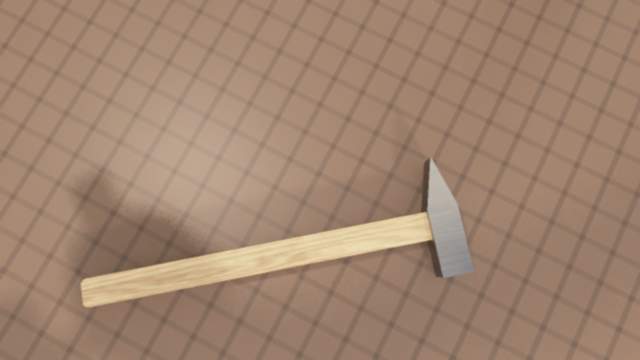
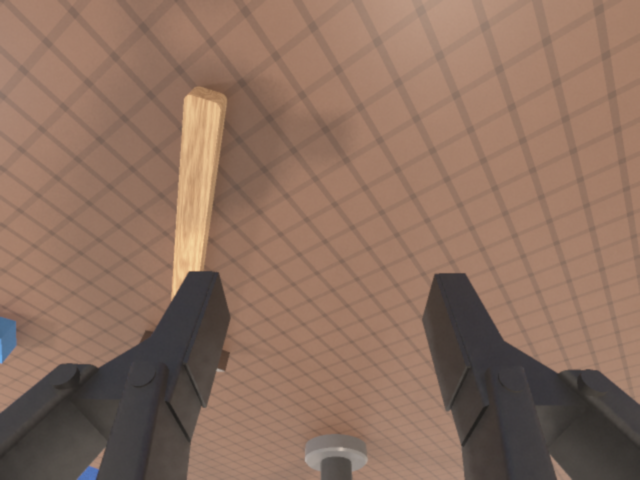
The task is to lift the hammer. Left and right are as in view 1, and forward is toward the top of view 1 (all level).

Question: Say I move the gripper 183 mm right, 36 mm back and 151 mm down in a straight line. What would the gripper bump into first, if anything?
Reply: The table
